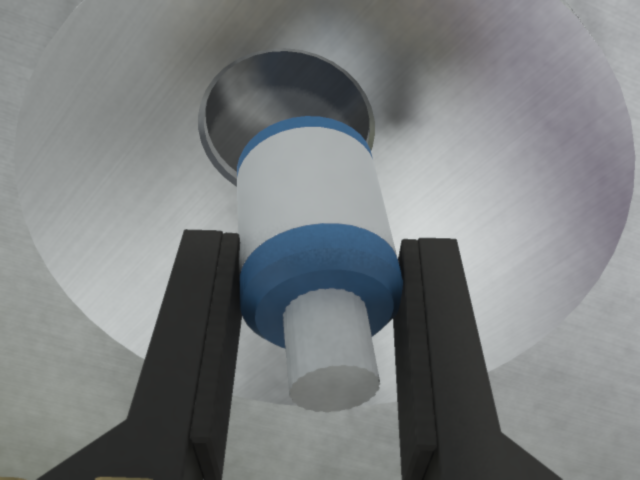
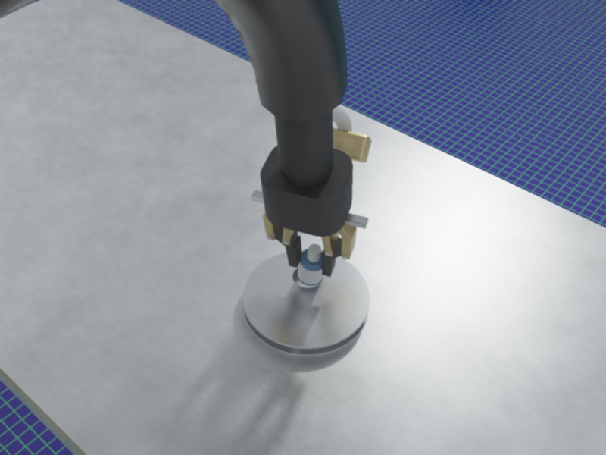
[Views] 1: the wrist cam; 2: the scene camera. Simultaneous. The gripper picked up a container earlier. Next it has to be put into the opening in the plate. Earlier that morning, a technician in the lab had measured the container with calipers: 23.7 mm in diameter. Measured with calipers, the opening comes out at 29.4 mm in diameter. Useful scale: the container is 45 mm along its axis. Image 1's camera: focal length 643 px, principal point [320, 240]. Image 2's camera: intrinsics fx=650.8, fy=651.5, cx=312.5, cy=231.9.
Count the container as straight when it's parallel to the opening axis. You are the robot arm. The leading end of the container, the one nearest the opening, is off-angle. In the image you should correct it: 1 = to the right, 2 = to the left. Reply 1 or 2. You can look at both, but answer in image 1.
1
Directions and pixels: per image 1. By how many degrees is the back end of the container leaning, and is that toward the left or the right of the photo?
8°, toward the right.
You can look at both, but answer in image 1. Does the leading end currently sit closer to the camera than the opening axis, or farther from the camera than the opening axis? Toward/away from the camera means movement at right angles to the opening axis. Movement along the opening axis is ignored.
farther
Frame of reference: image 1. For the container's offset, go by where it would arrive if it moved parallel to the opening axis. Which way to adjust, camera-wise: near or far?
Near.
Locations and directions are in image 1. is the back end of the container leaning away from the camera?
yes
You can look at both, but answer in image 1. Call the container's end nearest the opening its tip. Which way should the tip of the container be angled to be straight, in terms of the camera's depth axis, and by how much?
Away from the camera, 6°
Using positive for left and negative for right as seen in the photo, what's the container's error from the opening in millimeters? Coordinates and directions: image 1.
-3.7 mm
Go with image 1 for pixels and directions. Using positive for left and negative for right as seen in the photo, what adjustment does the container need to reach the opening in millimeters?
+3.7 mm
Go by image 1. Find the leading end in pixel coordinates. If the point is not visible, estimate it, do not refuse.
[304, 164]
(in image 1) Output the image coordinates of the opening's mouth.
[286, 132]
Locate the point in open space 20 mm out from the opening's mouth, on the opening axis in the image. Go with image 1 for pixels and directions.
[278, 201]
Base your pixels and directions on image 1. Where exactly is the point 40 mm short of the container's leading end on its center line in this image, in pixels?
[330, 359]
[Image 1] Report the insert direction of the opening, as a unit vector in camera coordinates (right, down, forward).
[0.02, -0.66, 0.76]
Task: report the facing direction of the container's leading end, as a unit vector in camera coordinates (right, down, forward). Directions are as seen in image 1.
[-0.10, -0.73, 0.67]
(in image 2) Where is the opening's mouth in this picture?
[307, 275]
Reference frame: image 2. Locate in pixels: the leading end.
[309, 276]
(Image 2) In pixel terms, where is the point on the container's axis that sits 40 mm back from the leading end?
[314, 251]
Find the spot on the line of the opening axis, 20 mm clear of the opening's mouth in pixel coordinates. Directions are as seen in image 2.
[308, 261]
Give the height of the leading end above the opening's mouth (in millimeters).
3.9 mm
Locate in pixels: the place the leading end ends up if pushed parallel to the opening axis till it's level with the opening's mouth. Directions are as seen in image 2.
[309, 279]
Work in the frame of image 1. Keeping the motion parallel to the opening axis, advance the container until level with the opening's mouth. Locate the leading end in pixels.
[305, 152]
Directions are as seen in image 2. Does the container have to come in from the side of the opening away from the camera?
No
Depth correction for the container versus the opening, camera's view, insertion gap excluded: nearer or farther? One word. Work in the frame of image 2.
farther
